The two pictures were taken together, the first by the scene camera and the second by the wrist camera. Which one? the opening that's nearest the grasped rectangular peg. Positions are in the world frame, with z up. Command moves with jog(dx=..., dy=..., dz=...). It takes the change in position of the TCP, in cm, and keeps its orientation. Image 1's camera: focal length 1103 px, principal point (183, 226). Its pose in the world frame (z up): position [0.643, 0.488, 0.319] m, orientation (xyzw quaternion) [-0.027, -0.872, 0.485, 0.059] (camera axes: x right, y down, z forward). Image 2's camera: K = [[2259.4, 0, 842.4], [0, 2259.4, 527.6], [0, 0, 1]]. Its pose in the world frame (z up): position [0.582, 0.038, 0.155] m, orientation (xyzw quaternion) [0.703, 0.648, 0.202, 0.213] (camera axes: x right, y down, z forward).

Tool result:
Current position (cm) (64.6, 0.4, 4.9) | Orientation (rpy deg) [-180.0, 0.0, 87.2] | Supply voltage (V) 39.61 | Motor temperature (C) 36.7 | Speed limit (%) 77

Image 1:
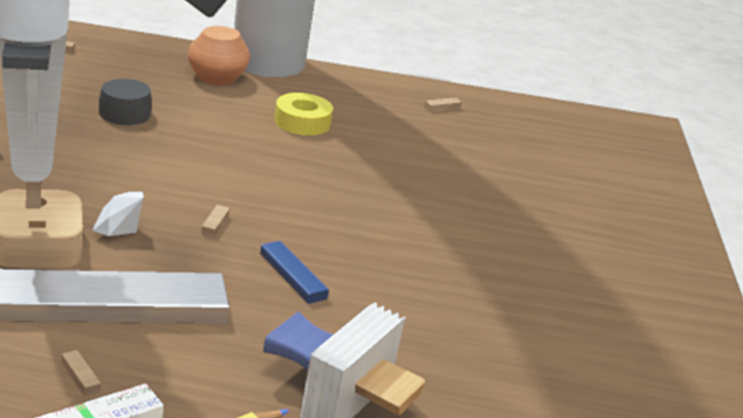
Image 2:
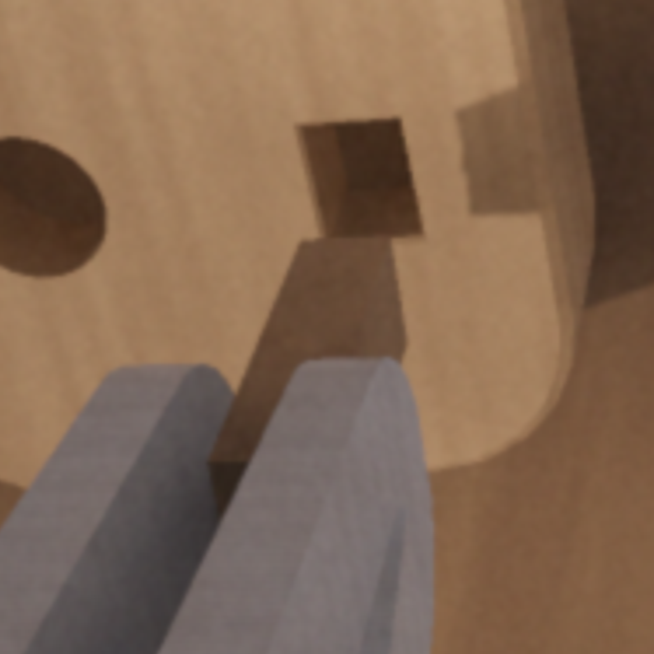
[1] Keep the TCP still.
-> jog(dx=0.0, dy=0.0, dz=0.0)
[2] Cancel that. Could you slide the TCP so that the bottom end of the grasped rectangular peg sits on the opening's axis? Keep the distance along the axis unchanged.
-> jog(dx=-0.2, dy=-0.1, dz=0.0)
